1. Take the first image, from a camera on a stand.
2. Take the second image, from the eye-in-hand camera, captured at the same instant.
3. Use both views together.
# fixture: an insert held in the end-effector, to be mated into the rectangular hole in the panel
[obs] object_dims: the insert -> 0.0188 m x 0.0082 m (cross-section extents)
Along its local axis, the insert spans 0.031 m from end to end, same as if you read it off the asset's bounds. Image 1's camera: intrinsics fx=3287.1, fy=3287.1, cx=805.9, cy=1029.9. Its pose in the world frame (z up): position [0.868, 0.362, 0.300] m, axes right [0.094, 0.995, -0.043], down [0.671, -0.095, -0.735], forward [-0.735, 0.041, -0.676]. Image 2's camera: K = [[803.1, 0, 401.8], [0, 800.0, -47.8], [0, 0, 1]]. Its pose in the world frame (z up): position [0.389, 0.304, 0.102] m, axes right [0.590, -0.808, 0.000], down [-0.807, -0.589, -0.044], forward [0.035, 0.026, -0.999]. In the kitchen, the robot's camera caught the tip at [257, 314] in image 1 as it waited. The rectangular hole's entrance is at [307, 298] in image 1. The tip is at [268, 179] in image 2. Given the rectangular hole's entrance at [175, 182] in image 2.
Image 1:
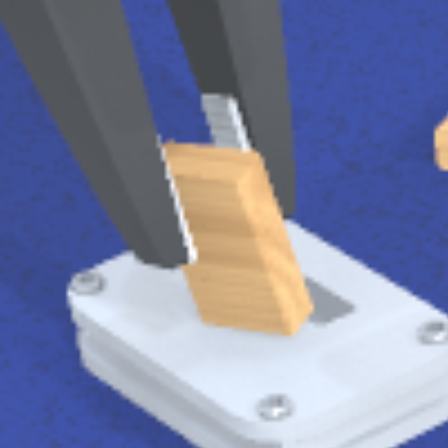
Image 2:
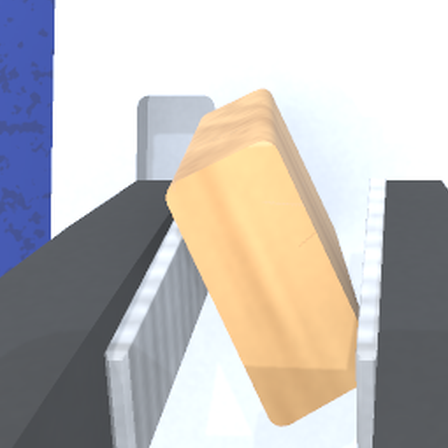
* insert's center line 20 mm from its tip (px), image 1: [222, 218]
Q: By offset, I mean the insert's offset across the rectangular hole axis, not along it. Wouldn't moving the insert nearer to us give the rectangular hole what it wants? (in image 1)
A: No
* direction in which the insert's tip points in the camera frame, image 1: [0.17, 0.64, 0.75]
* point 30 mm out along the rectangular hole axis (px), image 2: [58, 283]
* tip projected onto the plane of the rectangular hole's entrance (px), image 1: [258, 322]
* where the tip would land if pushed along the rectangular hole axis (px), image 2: [270, 176]
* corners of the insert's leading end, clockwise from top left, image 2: [196, 118], [267, 84], [339, 239], [270, 275]
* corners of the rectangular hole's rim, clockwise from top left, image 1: [255, 287], [295, 269], [359, 308], [318, 327]
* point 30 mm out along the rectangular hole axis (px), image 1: [280, 138]
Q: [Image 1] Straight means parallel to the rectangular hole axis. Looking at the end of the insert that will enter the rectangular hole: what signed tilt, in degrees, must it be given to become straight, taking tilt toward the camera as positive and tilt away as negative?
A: 5°
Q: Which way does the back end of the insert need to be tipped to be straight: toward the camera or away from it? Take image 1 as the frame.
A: The back end needs to be tipped away from the camera.
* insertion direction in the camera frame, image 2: [0.00, 0.04, 1.00]
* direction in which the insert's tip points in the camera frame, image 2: [-0.17, 0.05, 0.98]
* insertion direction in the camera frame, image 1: [0.04, 0.74, 0.68]
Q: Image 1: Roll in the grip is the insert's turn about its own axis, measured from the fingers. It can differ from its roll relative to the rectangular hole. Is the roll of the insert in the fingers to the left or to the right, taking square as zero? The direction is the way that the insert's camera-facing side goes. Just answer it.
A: right
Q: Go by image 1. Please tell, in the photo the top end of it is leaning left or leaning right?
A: left
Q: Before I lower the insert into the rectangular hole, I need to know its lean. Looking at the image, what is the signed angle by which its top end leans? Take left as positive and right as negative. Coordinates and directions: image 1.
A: 8°
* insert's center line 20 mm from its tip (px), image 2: [271, 234]
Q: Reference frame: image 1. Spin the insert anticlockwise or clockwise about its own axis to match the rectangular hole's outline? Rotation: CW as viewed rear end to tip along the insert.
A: clockwise
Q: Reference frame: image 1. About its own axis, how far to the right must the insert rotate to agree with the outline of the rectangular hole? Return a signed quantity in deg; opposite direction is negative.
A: -25
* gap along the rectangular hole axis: 1.4 mm
